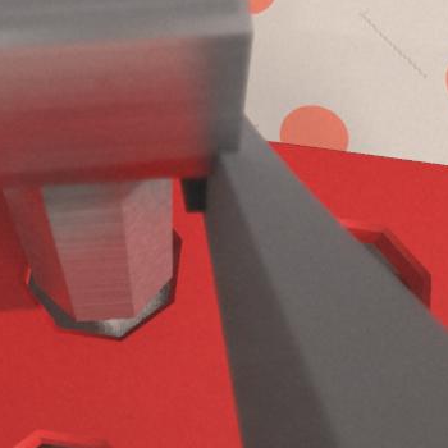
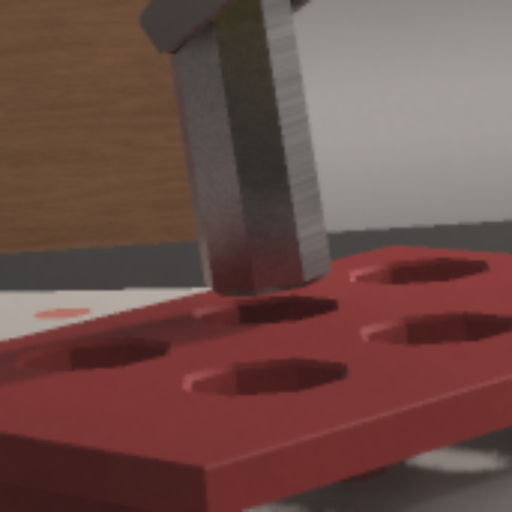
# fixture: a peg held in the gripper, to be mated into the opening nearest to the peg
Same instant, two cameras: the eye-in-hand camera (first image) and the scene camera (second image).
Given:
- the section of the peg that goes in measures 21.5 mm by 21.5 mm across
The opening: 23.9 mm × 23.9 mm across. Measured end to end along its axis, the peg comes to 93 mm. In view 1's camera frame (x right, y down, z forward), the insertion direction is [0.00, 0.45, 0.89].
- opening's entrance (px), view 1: (100, 259)
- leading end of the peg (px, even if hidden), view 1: (103, 256)
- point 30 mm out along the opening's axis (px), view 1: (98, 193)
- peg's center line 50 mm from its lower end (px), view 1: (78, 111)
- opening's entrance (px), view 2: (265, 310)
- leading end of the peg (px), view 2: (268, 283)
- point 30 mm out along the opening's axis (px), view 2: (249, 142)
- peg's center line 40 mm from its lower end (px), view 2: (234, 61)
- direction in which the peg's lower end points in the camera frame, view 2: [0.15, 0.99, 0.01]
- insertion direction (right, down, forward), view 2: [0.09, 1.00, -0.01]
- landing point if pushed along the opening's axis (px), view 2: (271, 309)
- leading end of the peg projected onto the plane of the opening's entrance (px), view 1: (103, 265)

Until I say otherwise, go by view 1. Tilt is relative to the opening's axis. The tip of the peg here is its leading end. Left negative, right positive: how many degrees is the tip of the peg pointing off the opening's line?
2.8°

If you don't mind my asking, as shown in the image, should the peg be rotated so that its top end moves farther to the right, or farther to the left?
Its top end should move 2.8° farther to the right.

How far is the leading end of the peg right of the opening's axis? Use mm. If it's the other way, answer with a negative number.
0.5

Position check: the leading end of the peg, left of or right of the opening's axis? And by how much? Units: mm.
right, 0.5 mm

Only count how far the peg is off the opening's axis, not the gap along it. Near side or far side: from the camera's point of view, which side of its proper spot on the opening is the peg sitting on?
Near side

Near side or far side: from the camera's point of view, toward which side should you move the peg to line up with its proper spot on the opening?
Far side

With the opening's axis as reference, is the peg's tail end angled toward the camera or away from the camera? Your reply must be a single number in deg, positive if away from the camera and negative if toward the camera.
2.4

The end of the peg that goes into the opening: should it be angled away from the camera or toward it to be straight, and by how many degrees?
Away from the camera, 2.4°

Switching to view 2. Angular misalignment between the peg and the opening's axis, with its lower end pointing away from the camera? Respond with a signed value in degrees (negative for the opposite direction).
0.9
